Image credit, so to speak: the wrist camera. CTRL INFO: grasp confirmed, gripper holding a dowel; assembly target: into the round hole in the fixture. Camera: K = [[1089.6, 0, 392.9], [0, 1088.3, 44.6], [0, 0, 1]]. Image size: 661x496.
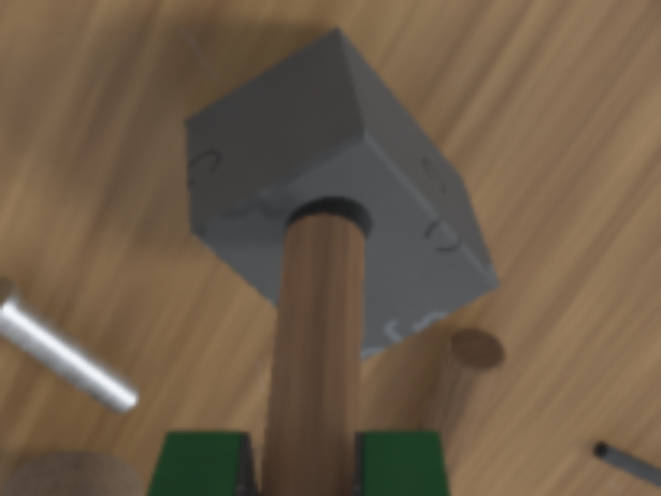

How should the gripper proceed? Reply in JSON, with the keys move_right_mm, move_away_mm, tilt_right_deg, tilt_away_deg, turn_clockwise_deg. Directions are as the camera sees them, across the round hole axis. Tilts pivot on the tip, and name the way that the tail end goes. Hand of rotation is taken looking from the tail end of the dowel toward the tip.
{"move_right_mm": 0.6, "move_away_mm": 2.3, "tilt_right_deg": 11, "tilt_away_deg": -2, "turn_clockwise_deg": 0}

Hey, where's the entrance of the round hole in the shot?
[327, 229]

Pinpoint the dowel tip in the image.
[324, 238]

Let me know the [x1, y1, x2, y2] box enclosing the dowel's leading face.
[289, 214, 360, 261]

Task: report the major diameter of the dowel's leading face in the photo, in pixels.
71

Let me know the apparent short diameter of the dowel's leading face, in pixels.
47

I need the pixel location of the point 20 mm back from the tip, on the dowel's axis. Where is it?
[316, 366]

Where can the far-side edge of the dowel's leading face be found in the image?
[329, 261]

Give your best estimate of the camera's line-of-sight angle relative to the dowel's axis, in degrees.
48

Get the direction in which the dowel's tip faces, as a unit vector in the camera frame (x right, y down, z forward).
[0.00, -0.62, 0.78]

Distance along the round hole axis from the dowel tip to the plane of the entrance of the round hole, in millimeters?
3.8 mm

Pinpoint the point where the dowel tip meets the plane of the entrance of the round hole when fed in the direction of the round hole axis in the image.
[321, 218]

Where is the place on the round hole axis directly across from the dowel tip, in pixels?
[331, 249]
